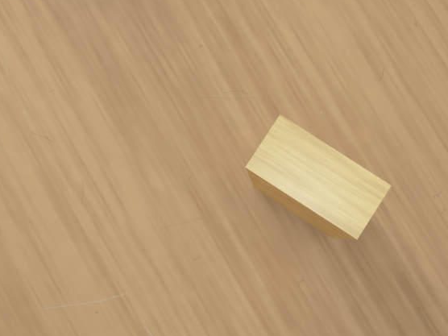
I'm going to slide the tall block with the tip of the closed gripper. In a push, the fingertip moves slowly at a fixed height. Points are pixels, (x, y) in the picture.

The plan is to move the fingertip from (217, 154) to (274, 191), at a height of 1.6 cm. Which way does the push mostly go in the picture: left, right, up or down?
right

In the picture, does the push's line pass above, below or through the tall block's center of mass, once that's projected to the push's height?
Below it

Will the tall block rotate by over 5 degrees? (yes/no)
yes
